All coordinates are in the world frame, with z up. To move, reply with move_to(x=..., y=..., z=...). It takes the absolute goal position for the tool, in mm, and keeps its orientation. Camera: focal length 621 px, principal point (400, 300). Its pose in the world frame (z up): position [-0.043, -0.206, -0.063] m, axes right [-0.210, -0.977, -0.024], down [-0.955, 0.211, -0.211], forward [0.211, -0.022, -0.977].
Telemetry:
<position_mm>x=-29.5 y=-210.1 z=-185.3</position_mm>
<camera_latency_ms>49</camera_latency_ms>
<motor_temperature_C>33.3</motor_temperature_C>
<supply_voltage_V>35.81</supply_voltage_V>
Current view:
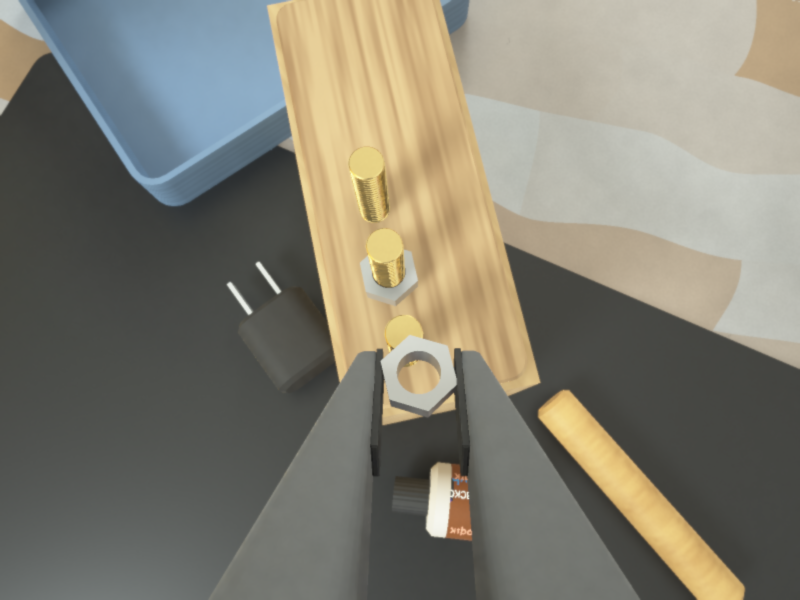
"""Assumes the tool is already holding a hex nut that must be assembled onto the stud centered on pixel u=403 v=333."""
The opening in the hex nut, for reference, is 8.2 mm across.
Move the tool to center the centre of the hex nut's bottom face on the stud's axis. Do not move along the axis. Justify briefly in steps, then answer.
Now at x=-29.5 y=-210.1 z=-185.3
Move by x=10.1 y=0.8 z=0.0
x: -29.5 + 10.1 = -19.4
y: -210.1 + 0.8 = -209.3
z: -185.3 + 0.0 = -185.3
Final answer: move_to(x=-19.4, y=-209.3, z=-185.3)

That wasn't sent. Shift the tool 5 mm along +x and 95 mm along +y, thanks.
move_to(x=-24.5, y=-115.1, z=-185.3)

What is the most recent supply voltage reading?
35.81 V
